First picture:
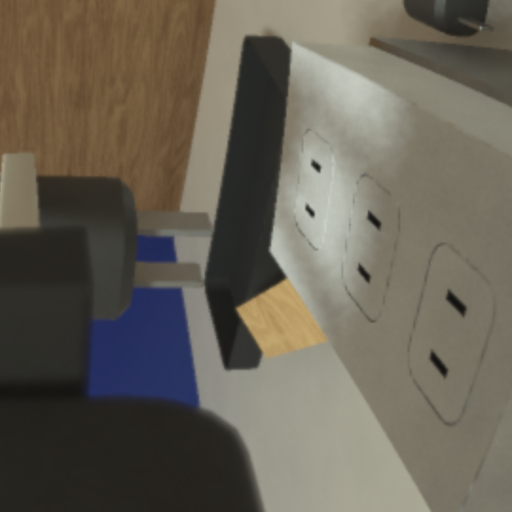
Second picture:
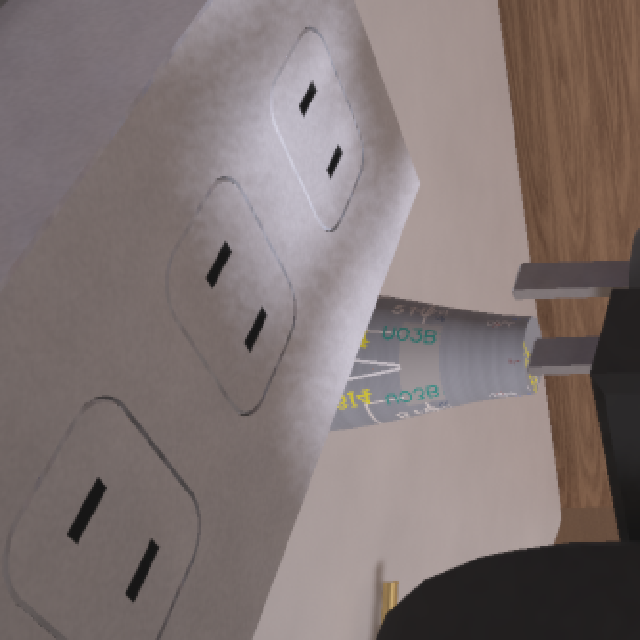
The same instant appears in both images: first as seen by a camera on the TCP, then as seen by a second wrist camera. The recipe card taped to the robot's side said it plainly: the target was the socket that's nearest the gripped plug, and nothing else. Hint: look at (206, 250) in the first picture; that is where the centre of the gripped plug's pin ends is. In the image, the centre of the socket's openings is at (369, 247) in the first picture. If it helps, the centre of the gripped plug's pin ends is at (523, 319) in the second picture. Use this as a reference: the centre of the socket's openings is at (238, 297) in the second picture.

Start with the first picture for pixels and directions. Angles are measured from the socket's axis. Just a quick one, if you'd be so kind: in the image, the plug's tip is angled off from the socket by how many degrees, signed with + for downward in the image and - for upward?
+2°

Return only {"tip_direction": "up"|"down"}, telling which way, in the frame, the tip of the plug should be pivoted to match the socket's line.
{"tip_direction": "up"}
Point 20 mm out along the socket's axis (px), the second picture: (387, 294)

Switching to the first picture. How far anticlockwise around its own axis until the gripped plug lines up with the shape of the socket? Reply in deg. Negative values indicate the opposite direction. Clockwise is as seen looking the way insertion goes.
11

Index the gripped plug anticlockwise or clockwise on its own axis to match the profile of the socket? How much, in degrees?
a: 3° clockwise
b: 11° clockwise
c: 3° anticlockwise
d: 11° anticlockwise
d
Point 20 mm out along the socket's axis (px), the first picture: (285, 248)
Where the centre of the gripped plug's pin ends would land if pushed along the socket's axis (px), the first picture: (377, 247)

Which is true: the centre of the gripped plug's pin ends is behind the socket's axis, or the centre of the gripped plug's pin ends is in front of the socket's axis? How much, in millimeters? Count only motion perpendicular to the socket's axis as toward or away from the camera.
4.2 mm in front

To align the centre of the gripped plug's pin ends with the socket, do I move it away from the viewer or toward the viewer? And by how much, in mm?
4.2 mm away
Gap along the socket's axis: 38.6 mm
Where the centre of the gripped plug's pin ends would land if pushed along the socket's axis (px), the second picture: (232, 327)
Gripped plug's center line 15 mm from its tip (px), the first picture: (132, 249)

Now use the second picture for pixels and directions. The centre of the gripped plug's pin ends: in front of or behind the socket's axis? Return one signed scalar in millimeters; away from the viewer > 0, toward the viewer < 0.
-1.4
